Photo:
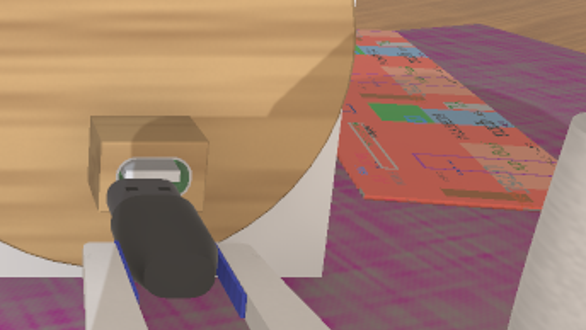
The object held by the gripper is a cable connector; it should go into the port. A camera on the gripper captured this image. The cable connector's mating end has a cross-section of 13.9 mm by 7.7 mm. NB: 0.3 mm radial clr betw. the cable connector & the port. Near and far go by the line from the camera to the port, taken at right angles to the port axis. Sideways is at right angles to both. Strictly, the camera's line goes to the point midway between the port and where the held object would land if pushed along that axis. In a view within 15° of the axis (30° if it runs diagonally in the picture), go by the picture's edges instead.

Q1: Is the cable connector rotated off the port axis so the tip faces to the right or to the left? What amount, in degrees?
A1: 0 degrees

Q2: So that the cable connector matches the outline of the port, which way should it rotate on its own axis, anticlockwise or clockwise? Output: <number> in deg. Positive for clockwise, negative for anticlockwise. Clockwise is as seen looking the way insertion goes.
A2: 0

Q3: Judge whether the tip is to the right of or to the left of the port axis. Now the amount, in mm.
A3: left, 3.7 mm
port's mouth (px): [153, 178]
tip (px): [141, 196]
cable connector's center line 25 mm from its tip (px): [172, 261]
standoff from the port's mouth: 7.6 mm
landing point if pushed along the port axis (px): [134, 180]
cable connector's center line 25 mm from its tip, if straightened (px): [172, 261]
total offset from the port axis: 4.0 mm
